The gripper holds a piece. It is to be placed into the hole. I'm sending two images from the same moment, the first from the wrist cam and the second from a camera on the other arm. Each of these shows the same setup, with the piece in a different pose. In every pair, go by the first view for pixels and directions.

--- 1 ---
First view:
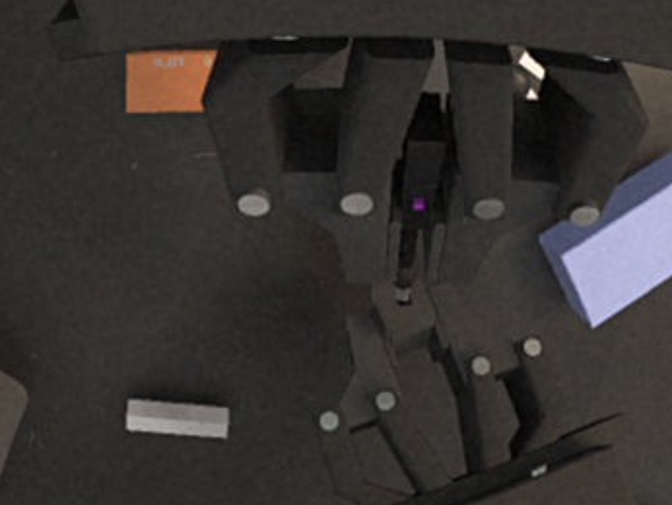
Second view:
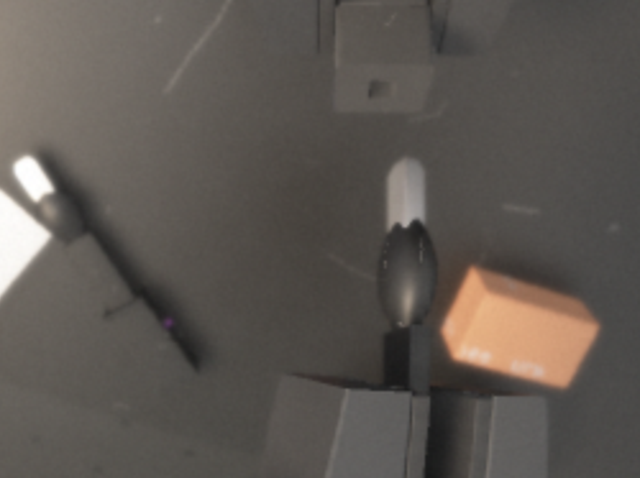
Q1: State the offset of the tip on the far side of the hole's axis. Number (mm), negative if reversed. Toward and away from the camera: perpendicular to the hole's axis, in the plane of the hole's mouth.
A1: -4.2
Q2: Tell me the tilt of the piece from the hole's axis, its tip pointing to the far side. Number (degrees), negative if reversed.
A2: -1.1
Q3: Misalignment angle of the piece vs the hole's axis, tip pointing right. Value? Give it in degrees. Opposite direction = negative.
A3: -2.2
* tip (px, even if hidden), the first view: [400, 293]
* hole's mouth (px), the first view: [403, 297]
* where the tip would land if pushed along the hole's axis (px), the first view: [399, 312]

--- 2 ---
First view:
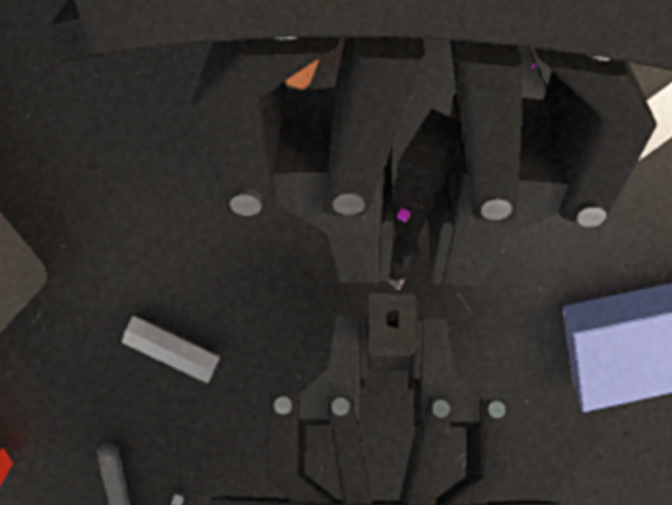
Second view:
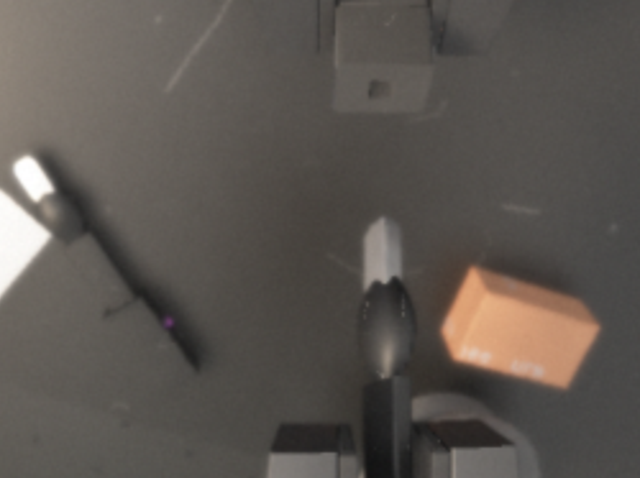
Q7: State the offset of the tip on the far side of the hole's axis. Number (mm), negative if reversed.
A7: 3.2
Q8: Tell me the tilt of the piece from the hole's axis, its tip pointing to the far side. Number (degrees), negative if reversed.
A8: 5.3
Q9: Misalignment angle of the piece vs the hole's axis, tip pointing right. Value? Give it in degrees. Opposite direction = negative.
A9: -1.8
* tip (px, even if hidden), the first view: [397, 280]
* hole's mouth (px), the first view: [392, 319]
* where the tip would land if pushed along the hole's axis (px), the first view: [393, 307]
